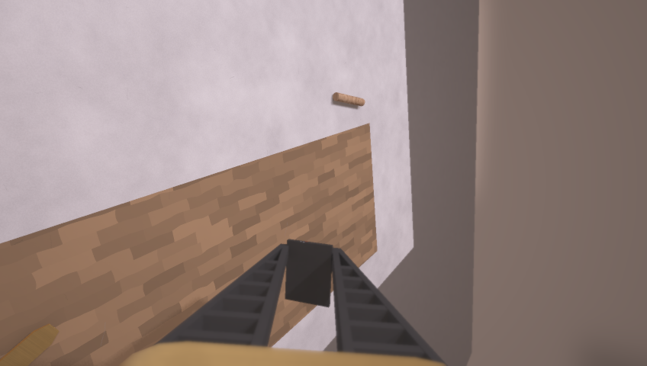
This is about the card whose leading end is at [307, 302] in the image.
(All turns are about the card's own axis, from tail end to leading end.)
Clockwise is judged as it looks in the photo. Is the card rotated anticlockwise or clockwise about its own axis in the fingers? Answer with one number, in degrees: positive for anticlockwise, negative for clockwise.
-18
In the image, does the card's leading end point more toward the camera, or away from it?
Away
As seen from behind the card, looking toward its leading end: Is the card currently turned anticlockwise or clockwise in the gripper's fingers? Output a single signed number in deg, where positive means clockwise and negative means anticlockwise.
18
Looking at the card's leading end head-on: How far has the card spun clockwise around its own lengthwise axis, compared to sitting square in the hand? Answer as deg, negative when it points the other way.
-18
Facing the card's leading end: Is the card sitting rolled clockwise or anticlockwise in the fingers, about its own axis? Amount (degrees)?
Anticlockwise, 18°
